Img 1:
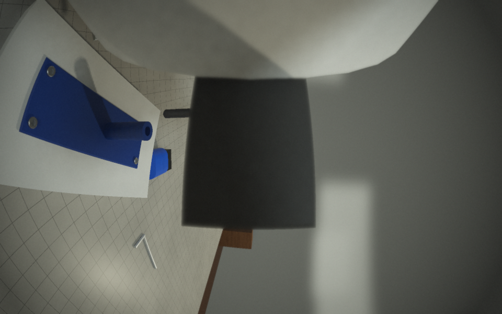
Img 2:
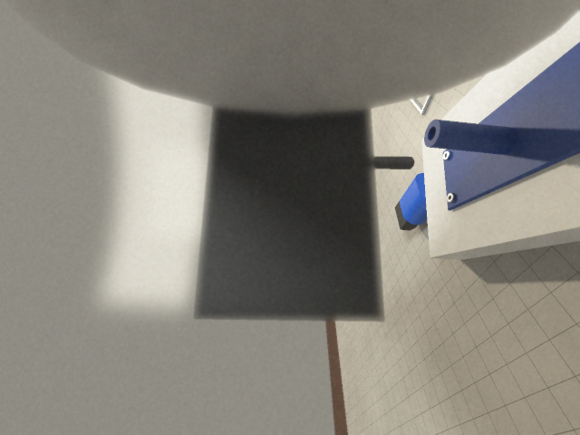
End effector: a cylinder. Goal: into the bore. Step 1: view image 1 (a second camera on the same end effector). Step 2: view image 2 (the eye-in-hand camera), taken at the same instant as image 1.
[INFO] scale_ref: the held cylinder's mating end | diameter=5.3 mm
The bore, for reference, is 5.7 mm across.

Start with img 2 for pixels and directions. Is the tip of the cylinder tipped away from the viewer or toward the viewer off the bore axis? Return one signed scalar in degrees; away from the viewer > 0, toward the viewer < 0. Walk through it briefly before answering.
If it were straight, the cylinder would be seen about 64° from end-on
It's seen about 66° from end-on
Its tail end leans 66 - 64 = 2° away from the viewer, so its tip points toward the viewer
Answer: -2
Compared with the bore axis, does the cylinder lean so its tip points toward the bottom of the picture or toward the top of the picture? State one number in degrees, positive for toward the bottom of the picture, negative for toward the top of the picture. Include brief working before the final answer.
Tip at (412, 163)
10 mm back along its center line: (388, 162)
If it were straight, that would be at (388, 160)
The difference has a component of 2.1 px toward the bottom of the picture
At about 2.5 px/mm, that's 2.1 / 2.5 = 0.8 mm
Its tail end leans asin(0.8 / 10) = 5° that way, so its tip points toward the top of the picture
Answer: -5
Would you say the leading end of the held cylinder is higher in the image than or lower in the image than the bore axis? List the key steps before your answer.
Tip at (412, 163), bore at (431, 133)
Gap along the axis ≈ 6.6 mm
Pushed straight in, it lands at (427, 164)
Its miss has a component of 31.6 px toward the bottom of the picture
Scale that way ≈ 2.56 px/mm
Offset = 31.6 / 2.56 = 12.3 mm
Answer: Lower
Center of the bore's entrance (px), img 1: (147, 131)
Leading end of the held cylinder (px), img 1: (164, 113)
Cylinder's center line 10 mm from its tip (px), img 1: (179, 113)
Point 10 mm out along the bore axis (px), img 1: (162, 131)
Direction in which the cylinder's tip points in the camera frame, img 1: [-1.00, -0.01, 0.00]
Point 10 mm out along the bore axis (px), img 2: (408, 131)
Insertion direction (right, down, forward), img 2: [1.00, 0.08, 0.05]
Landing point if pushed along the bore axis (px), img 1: (155, 114)
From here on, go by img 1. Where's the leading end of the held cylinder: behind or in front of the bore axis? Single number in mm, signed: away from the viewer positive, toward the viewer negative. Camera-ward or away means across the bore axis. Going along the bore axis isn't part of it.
8.1
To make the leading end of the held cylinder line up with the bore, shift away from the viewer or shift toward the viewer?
Toward
